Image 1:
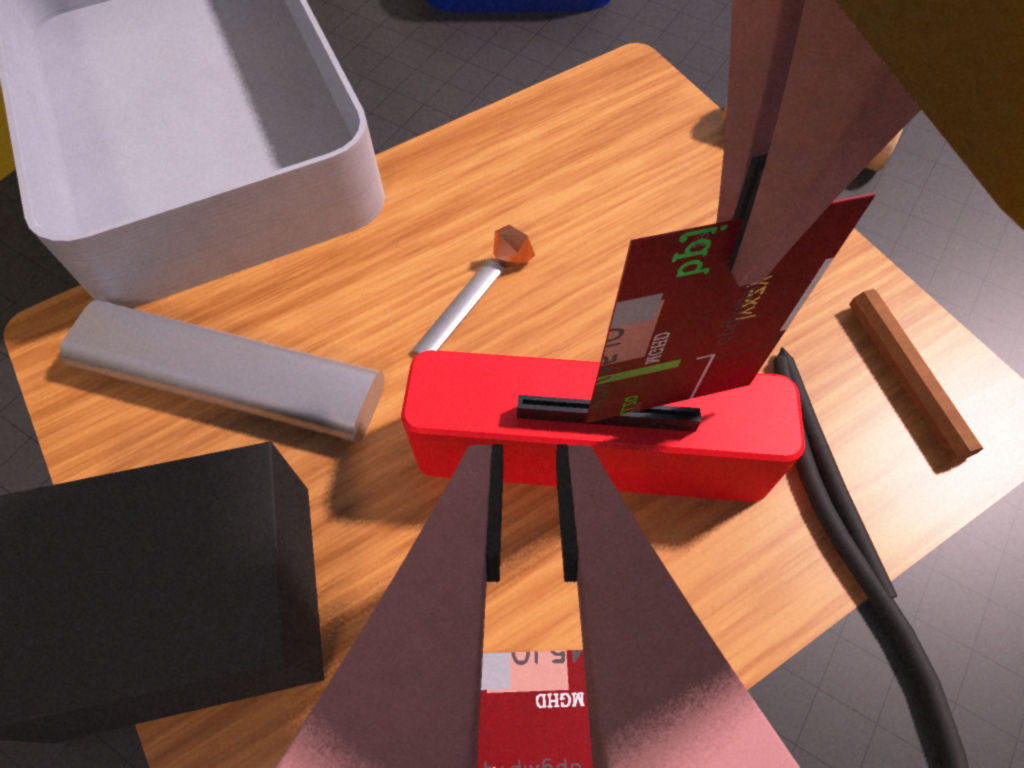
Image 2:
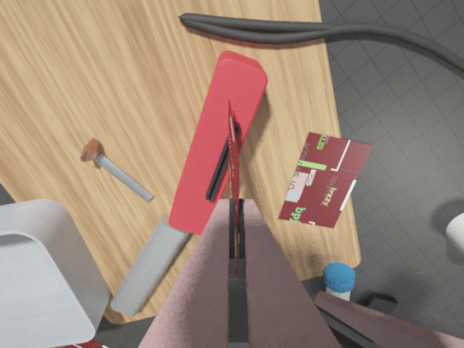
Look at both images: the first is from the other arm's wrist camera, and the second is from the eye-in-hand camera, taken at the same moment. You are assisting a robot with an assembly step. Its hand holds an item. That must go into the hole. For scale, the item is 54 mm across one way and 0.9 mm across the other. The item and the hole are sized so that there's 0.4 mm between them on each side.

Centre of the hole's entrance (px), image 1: (608, 407)
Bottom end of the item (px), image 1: (668, 402)
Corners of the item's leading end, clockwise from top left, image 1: (589, 419), (744, 384), (745, 386), (590, 422)
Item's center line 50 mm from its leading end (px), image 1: (710, 313)
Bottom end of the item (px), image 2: (229, 142)
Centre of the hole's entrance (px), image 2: (221, 165)
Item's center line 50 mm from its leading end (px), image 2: (233, 180)
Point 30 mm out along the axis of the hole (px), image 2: (221, 189)
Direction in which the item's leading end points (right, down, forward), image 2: [-0.04, -0.45, 0.89]
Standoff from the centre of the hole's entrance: 4.0 mm
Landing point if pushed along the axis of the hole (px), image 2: (229, 140)
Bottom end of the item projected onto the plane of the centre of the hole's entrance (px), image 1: (666, 408)

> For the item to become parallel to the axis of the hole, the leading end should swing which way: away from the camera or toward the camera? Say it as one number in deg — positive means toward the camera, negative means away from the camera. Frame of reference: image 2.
2

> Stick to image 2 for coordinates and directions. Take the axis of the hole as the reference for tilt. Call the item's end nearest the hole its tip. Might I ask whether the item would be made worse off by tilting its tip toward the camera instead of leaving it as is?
No

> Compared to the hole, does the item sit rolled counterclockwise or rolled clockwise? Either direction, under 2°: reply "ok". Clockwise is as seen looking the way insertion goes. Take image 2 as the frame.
Counterclockwise

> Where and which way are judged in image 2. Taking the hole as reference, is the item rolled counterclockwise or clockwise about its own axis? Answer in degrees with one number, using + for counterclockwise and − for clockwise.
20

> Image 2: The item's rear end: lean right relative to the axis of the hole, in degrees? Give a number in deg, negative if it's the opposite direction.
1

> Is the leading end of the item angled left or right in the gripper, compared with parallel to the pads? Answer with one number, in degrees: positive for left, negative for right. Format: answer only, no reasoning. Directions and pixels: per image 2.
3

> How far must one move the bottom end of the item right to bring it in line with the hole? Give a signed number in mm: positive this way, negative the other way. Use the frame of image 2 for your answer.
-4.9

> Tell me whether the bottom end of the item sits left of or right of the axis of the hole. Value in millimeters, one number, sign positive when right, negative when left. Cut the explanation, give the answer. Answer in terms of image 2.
4.9

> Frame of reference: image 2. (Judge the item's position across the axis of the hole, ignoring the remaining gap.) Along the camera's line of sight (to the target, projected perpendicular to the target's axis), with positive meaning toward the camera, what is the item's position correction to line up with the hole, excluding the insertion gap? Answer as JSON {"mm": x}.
{"mm": -17.7}
